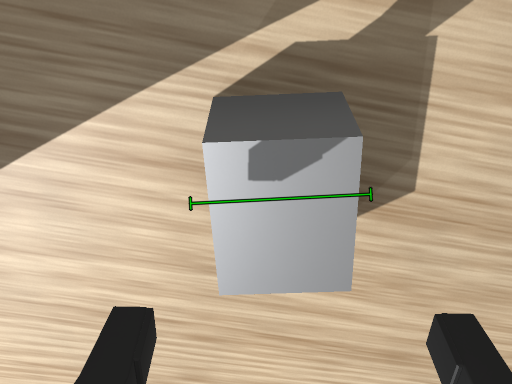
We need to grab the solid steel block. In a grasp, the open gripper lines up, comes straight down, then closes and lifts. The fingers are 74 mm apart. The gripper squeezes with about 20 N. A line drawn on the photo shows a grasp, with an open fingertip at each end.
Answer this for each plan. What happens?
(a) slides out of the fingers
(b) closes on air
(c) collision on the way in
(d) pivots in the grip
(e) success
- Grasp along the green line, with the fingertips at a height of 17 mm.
e
